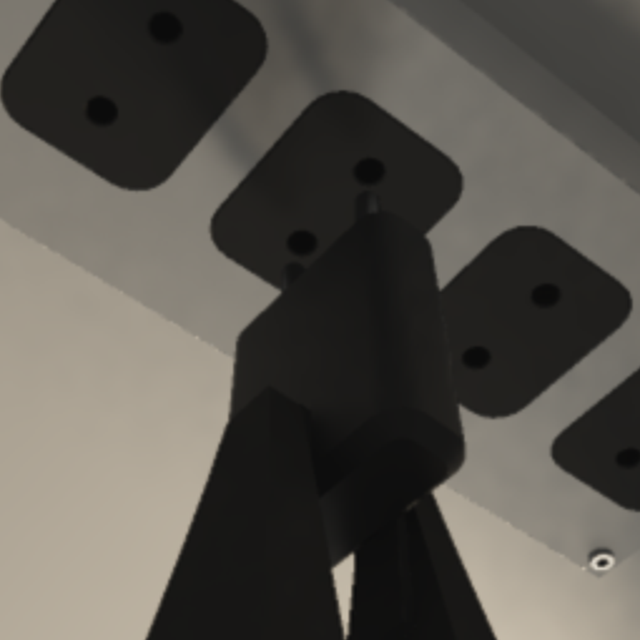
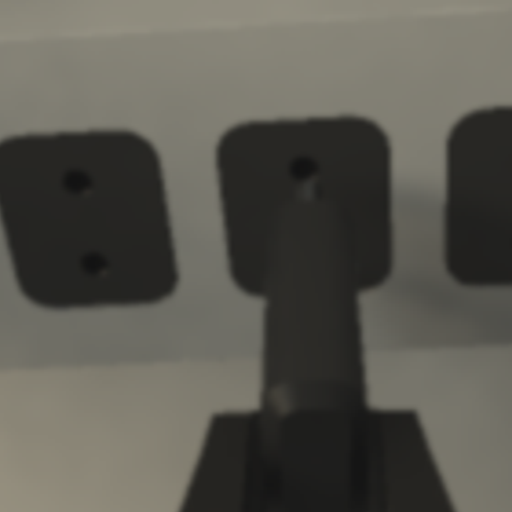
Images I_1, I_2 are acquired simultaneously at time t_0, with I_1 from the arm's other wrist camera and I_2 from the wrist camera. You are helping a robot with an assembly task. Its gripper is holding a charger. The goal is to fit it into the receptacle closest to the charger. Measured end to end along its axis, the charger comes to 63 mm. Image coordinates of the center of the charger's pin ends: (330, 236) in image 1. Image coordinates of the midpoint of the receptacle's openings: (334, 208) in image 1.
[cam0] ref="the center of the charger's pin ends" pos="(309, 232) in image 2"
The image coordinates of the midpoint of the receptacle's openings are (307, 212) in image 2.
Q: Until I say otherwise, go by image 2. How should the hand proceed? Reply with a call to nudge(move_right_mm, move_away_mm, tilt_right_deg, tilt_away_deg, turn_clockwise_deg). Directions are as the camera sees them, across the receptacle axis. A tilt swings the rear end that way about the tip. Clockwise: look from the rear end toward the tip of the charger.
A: nudge(-0.5, 0.9, 0, 0, -2)
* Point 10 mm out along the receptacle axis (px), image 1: (335, 239)
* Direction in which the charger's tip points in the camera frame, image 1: [0.00, -0.51, 0.86]
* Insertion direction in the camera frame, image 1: [0.00, -0.51, 0.86]
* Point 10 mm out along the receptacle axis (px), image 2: (307, 241)
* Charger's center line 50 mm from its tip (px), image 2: (314, 429)
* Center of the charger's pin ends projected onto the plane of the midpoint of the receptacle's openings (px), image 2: (309, 208)
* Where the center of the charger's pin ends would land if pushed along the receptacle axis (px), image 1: (329, 210)
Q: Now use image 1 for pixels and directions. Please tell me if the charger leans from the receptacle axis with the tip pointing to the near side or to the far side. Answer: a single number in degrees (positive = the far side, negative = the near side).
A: 0
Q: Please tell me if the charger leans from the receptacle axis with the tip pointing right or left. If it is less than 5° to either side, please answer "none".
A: none
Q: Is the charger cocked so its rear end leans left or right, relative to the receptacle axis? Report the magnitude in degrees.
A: 0°
